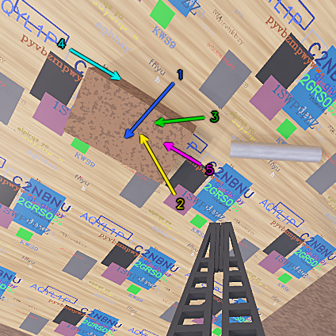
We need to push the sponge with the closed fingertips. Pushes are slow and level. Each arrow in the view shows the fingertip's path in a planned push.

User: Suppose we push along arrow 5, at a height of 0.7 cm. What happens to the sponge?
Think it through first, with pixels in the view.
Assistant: The push goes from (200, 164) to (165, 143).
In the view, it goes mostly left.
The center of mass is at (134, 128).
The push's line passes through the center of mass.
Pushing left, through the center of mass, slides it with almost no turn.
Answer: It slides along with almost no turn.
